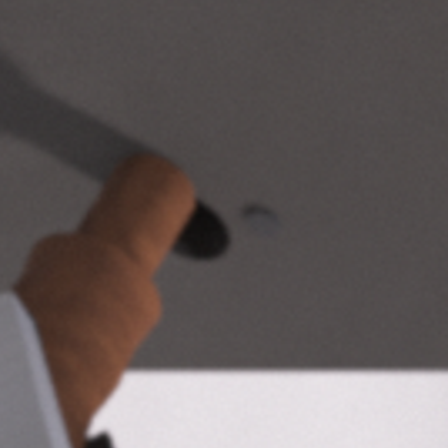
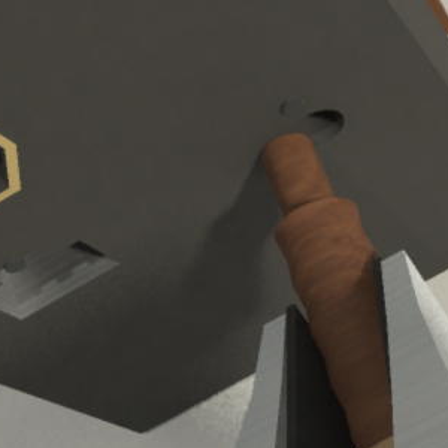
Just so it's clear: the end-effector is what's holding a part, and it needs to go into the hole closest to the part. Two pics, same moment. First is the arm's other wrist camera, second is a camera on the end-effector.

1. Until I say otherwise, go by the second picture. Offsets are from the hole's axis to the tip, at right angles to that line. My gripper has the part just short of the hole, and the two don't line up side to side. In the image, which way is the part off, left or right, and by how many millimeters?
Left, 3 mm
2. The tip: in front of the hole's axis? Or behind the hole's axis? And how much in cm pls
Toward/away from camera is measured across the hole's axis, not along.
behind, 0.1 cm
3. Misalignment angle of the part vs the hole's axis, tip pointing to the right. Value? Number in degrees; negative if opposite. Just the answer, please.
0
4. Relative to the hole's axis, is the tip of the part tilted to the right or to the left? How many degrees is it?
0 degrees
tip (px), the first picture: (155, 184)
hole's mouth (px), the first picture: (185, 226)
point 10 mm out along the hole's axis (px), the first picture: (117, 342)
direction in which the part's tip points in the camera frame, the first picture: [0.51, -0.65, 0.56]
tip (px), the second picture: (285, 149)
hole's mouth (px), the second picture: (316, 128)
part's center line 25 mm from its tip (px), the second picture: (378, 377)
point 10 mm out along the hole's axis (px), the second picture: (352, 213)
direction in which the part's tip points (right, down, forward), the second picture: [-0.35, -0.81, 0.48]
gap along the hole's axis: 0.0 cm
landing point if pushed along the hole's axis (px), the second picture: (285, 147)
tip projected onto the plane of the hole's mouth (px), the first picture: (156, 183)
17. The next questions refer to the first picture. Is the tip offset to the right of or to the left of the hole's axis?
left
